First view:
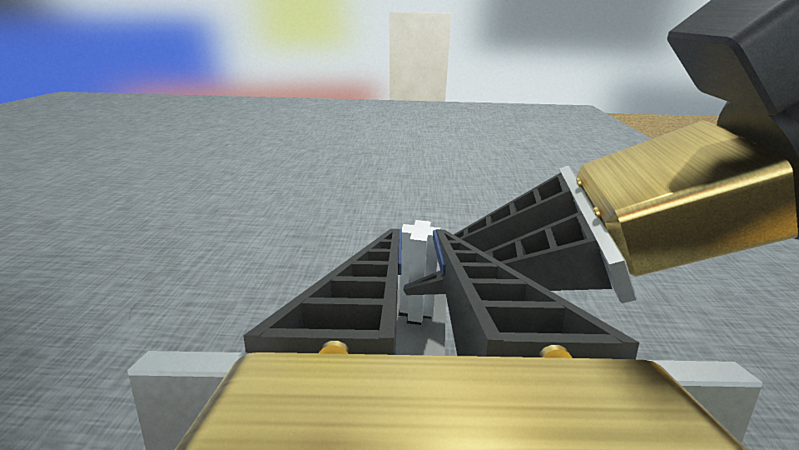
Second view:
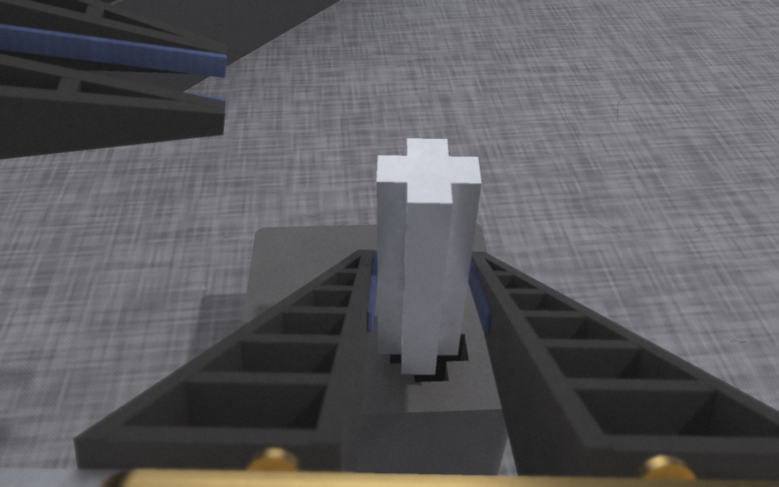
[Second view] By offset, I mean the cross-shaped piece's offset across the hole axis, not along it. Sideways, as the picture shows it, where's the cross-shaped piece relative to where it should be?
Too far left

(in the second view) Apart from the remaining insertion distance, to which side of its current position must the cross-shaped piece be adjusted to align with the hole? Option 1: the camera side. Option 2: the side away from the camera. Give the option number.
2

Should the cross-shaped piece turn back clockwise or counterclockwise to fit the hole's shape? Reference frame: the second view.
counterclockwise

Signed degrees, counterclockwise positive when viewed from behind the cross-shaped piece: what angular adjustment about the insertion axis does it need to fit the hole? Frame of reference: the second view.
+4
